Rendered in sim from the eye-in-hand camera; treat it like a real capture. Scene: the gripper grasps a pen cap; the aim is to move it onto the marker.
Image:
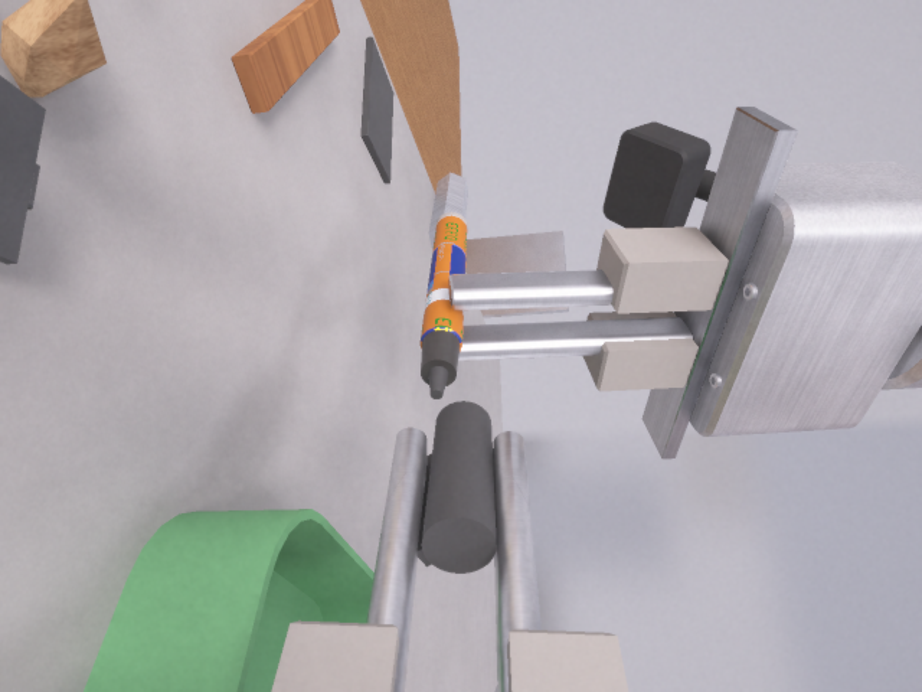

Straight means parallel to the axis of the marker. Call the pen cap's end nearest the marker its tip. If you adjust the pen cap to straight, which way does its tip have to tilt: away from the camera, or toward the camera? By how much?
Toward the camera, 11.5 degrees

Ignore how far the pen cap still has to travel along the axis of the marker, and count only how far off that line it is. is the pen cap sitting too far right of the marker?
yes

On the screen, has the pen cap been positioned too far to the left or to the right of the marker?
It has been positioned too far to the right.

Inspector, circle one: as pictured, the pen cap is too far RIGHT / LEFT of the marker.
Right

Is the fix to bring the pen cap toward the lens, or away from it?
Toward the lens, 4.3 mm.

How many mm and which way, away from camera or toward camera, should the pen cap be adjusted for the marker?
4.3 mm toward the camera.
